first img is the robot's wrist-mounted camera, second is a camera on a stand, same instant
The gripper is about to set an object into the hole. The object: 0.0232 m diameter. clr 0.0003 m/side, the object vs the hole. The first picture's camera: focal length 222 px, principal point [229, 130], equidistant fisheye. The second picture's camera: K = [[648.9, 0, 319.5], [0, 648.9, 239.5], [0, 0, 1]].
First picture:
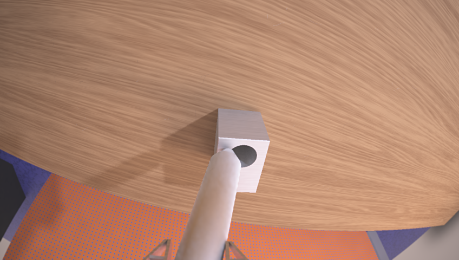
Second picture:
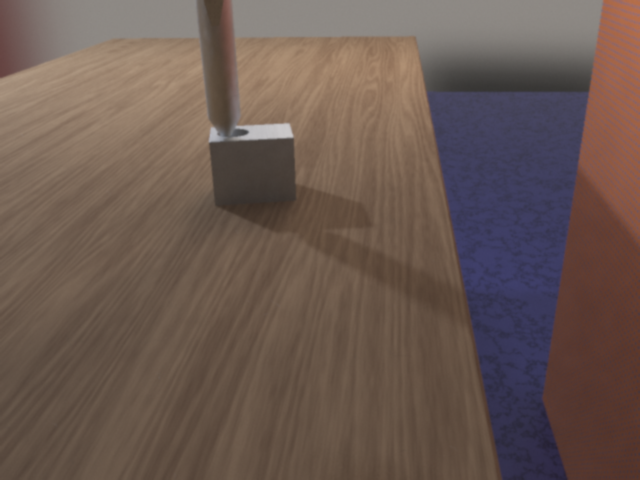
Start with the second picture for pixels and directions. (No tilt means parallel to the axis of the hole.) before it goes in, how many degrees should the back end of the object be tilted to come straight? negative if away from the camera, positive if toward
-12°
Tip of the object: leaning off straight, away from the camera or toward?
Away
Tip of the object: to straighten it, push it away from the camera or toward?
Toward
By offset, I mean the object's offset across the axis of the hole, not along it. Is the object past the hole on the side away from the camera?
No
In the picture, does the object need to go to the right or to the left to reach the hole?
It needs to go to the right.
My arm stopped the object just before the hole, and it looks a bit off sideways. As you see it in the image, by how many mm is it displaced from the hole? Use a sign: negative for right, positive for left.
+5.3 mm
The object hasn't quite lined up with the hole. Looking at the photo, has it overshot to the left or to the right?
It has overshot to the left.
